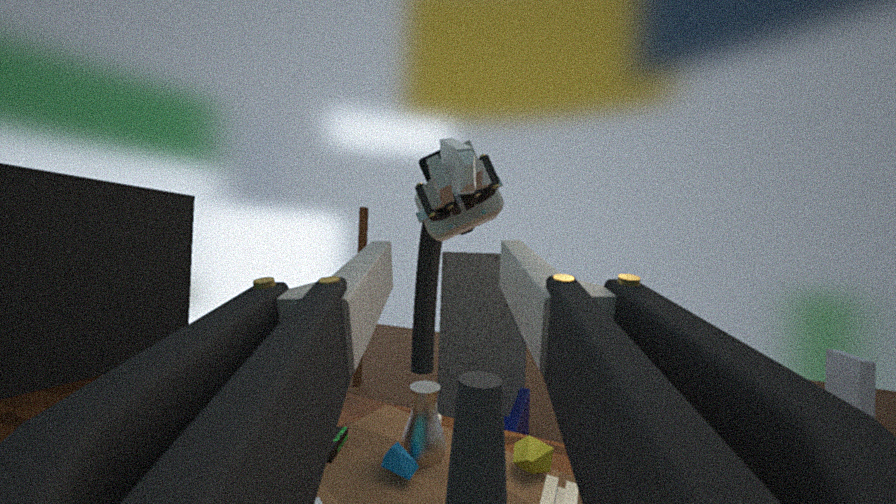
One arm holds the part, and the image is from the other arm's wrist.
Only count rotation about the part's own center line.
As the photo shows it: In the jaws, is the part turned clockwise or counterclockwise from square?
Clockwise
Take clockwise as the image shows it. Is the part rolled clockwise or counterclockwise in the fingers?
Clockwise
